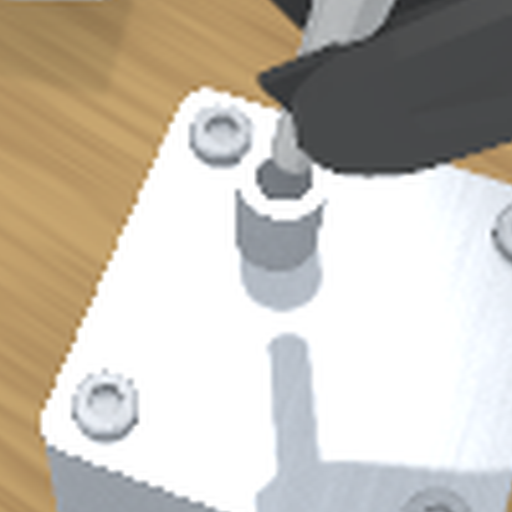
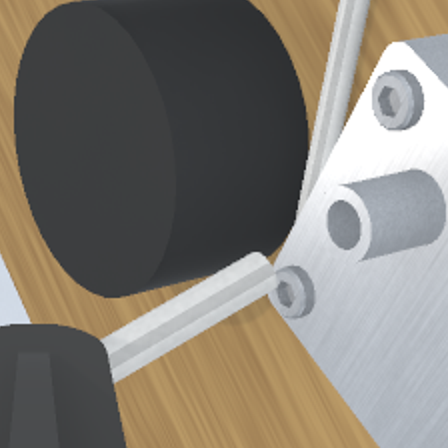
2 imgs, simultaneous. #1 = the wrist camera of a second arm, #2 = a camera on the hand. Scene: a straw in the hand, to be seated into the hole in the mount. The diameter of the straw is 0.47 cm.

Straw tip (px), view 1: (296,147)
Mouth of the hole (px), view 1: (283,177)
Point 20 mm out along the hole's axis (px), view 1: (300,62)
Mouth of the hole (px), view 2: (343,225)
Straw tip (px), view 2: (263,270)
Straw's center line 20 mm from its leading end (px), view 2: (115,357)
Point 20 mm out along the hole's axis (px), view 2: (201,259)
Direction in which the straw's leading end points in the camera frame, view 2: [0.83, -0.47, 0.31]
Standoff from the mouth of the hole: 11.2 mm
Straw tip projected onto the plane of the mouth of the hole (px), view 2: (340,251)
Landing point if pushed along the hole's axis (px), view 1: (287,207)
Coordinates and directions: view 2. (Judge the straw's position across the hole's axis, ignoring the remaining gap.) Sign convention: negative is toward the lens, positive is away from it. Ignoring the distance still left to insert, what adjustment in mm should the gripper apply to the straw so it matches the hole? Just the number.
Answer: -1.6
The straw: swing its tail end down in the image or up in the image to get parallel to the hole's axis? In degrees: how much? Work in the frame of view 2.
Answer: Up, 14.7°
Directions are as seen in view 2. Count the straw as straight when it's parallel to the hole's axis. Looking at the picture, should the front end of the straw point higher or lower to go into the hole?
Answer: lower
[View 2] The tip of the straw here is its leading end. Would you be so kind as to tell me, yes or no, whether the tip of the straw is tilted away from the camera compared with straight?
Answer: No
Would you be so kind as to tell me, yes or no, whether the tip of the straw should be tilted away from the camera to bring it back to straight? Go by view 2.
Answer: Yes
